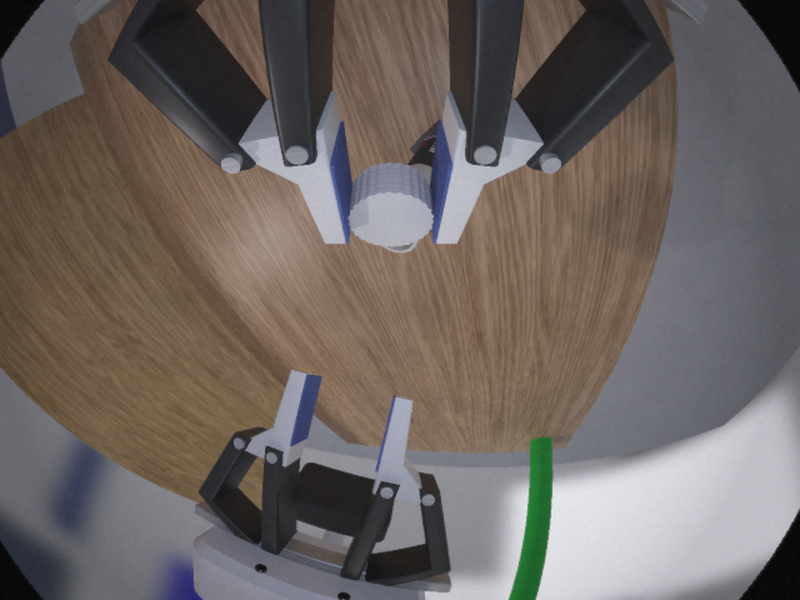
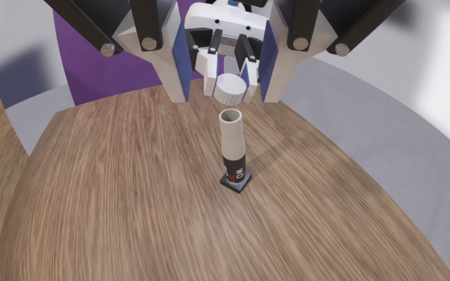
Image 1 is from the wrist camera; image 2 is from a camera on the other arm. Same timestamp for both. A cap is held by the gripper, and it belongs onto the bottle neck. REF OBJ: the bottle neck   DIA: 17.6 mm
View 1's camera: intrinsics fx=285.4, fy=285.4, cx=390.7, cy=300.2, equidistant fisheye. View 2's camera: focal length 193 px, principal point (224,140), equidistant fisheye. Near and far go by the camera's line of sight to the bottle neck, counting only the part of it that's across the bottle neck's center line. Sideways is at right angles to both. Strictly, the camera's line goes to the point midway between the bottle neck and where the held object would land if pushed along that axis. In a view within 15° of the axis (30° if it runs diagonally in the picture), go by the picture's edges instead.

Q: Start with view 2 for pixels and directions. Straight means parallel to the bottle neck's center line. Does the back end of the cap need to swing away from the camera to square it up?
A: Yes
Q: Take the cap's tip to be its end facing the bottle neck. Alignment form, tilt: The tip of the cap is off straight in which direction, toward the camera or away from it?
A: The tip is off straight by 13° away from the camera.
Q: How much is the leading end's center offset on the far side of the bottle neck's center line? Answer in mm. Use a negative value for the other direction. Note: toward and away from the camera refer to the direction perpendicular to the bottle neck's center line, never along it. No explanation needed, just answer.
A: 22.4
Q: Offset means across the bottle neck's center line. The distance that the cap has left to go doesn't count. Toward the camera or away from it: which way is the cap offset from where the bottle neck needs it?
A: Away
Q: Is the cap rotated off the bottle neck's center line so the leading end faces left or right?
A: left
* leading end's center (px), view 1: (391,192)
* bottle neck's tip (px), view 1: (395,236)
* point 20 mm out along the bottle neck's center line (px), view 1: (377,273)
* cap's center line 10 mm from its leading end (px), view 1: (391,216)
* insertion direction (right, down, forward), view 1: [0.31, -0.77, 0.56]
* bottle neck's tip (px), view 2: (230,115)
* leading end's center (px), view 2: (227,94)
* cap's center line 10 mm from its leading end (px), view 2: (230,85)
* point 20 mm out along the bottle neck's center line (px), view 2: (228,93)
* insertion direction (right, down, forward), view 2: [0.09, 0.68, 0.73]
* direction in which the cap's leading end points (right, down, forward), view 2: [-0.22, 0.51, 0.83]
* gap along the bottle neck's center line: 4.7 mm
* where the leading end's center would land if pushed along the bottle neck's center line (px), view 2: (228,98)
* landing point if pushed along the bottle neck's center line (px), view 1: (395,185)
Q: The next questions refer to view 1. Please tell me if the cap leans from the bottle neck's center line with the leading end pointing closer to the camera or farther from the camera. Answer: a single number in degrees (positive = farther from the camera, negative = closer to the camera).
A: -5
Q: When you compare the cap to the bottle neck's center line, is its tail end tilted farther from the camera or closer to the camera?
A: farther
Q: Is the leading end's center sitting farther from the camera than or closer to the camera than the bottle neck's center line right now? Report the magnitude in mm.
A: 20.7 mm closer
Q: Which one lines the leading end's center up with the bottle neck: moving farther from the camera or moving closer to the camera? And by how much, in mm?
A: 20.7 mm farther
